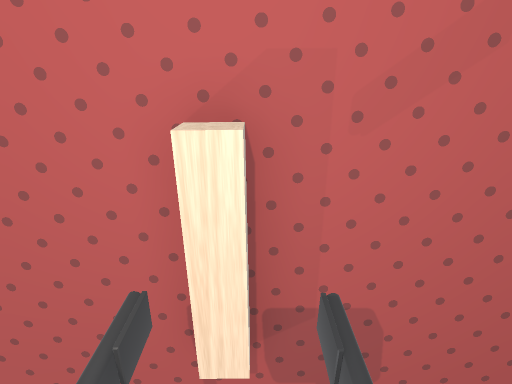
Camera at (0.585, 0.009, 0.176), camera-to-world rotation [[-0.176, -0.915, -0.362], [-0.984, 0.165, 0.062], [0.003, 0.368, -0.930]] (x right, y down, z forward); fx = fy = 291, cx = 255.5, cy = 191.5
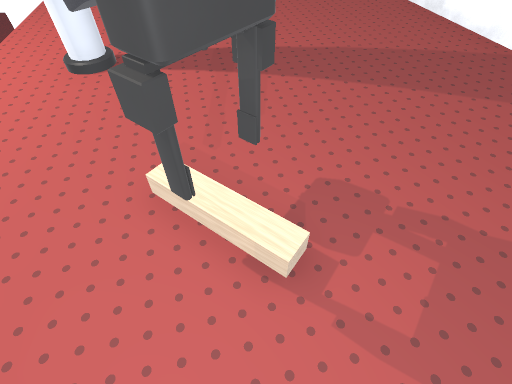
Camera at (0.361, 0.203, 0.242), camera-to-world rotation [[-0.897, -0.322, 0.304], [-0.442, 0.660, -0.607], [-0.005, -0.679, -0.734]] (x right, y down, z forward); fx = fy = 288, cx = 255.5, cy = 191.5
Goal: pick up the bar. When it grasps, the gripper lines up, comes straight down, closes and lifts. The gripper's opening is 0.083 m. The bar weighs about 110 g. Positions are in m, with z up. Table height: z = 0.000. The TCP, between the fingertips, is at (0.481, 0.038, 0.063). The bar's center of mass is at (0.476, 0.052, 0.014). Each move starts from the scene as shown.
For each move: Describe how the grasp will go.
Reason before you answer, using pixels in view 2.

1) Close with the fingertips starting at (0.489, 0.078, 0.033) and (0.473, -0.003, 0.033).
Open fingertips: (192, 211) and (247, 163)
Their height above the table: 0.033 m
Way in: clear.
Between the pads: nothing. They close 0.005 m short of it.
Answer: The fingers miss it, and close on air.

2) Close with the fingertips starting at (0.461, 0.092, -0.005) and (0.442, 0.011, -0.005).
Open fingertips: (215, 256) and (267, 205)
Their height above the table: -0.005 m
Way in: a finger hits the table at (261, 197).
Answer: A finger hits the table on the way in.

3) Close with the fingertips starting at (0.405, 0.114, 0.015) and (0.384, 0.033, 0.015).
Open fingertips: (257, 291) and (312, 228)
Their height above the table: 0.015 m
Way in: clear.
The fingers overlap it by 0.013 m from their tips.
Width at the pads: 0.036 m
Once gripped, the pads press on it head-on.
Weight: about 110 g
Center of mass: (221, 209), 0.084 m horizontally from the middle of where it's gripped
The pads can hold that.
Answer: It's held firmly, and lifts cleanly.

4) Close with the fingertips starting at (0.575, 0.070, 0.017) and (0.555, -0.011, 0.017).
Open fingertips: (133, 188) and (192, 150)
Their height above the table: 0.017 m
Way in: clear.
The fingers overlap it by 0.011 m from their tips.
Width at the pads: 0.036 m
Once gripped, the pads press on it head-on.
Weight: about 110 g
Center of mass: (221, 209), 0.088 m horizontally from the middle of where it's gripped
The pads can hold that.
Answer: It's held firmly, and lifts cleanly.

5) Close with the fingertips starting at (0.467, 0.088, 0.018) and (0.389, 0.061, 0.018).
Open fingertips: (208, 237) and (298, 246)
Their height above the table: 0.018 m
Way in: a finger hits the bar at (300, 230).
Answer: A finger hits the bar on the way in.

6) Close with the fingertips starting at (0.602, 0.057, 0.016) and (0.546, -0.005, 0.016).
Open fingertips: (123, 174) and (195, 156)
Their height above the table: 0.016 m
Way in: clear.
The fingers overlap it by 0.012 m from their tips.
They only catch its edge, so the first finger pushes it aside.
Answer: A finger catches its edge, and pushes it aside.
